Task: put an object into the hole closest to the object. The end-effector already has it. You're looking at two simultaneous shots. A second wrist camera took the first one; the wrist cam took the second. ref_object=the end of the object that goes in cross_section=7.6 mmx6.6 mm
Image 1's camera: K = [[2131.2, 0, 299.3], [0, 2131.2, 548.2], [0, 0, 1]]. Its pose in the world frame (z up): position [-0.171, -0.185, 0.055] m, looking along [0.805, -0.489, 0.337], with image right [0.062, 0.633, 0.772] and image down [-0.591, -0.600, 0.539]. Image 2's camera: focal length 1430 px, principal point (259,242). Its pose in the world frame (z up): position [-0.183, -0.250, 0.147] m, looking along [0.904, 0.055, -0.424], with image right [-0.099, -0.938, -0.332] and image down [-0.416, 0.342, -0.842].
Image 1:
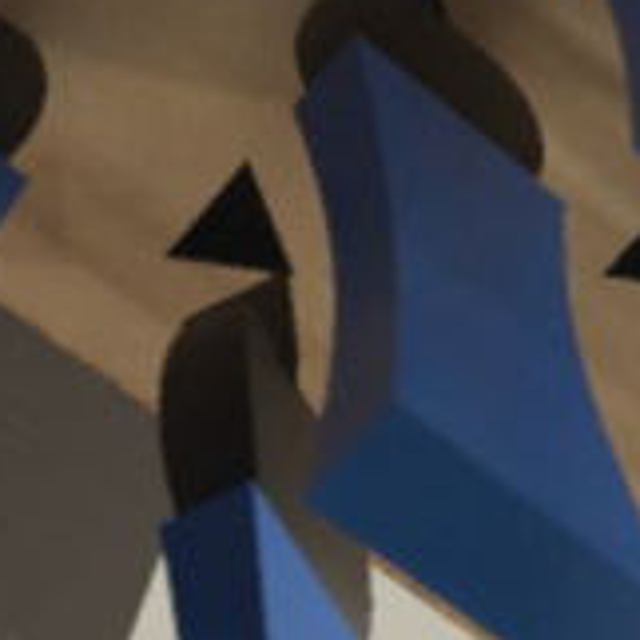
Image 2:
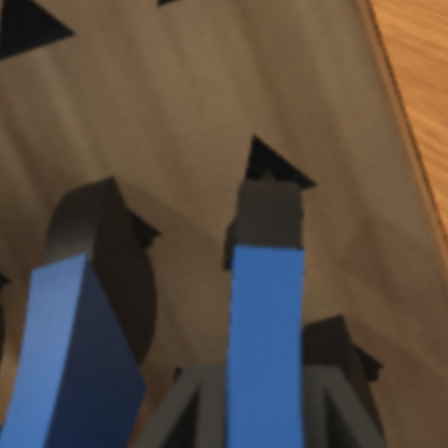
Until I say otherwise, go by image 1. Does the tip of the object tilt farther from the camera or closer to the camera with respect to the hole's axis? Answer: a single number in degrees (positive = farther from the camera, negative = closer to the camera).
-5

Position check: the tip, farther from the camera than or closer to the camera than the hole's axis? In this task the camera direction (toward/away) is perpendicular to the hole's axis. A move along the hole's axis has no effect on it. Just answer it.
farther

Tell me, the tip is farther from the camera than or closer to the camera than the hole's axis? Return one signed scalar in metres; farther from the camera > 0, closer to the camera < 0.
+0.001

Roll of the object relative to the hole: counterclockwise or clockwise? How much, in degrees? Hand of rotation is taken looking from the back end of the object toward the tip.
clockwise, 23°

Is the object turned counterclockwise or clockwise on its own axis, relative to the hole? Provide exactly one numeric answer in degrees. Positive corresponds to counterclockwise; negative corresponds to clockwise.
-23

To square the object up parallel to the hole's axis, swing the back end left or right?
left

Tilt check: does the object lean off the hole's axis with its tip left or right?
left

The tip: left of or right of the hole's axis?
right

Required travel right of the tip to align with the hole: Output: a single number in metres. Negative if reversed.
-0.001
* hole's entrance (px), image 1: (235,231)
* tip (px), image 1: (251,318)
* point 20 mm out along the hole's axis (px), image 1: (230,363)
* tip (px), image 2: (265,209)
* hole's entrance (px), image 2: (269,177)
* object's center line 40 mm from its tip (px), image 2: (262,397)
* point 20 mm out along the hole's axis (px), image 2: (269,265)
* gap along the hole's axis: 0.011 m
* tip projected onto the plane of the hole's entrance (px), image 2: (266,163)
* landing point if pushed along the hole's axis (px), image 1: (252,247)
